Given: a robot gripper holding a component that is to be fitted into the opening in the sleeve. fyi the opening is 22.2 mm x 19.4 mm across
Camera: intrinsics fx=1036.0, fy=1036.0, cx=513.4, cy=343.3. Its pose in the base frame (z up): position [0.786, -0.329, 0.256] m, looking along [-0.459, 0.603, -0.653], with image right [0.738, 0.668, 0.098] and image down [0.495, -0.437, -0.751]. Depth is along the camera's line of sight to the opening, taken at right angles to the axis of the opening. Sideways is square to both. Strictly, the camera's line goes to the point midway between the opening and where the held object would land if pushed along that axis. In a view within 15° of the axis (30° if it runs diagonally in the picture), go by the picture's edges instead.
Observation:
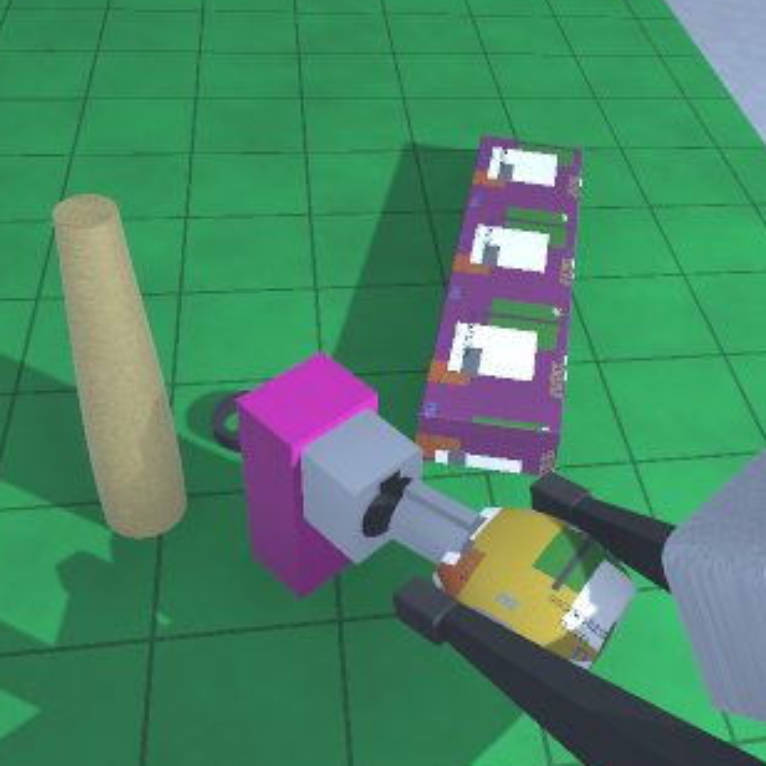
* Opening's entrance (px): [389, 507]
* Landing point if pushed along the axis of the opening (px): [388, 495]
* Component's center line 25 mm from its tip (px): [482, 553]

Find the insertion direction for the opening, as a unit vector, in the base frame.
[-1.00, 0.00, 0.00]
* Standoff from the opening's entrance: 7 mm
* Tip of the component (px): [405, 509]

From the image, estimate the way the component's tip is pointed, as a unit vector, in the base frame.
[-0.98, -0.20, 0.03]

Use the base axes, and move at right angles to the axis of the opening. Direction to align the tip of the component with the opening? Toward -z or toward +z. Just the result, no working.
-z
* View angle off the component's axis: 71 degrees

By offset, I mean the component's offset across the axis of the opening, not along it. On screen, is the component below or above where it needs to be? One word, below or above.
above

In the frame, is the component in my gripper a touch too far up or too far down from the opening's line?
up

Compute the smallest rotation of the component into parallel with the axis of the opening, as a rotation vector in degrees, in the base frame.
[0, -2, -12]
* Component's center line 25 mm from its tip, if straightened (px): [471, 563]

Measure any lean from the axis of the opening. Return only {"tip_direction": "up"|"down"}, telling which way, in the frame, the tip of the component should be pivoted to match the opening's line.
{"tip_direction": "up"}

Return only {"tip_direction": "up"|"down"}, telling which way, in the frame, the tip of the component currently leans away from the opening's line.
{"tip_direction": "down"}
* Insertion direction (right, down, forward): [-0.74, -0.50, 0.46]
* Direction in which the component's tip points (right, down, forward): [-0.86, -0.41, 0.31]

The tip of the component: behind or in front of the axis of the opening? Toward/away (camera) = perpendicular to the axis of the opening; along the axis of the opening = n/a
In front

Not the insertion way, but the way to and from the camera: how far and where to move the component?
5 mm farther from the camera

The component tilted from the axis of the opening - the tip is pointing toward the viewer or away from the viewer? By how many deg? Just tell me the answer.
7 degrees toward
